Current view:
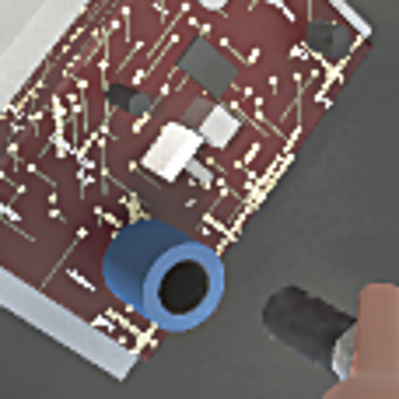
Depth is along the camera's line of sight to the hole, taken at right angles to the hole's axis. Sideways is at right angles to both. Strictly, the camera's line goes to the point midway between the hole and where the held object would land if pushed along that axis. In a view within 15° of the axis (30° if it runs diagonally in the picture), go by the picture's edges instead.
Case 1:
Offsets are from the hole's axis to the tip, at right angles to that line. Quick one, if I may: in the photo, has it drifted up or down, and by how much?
Up, 5 mm
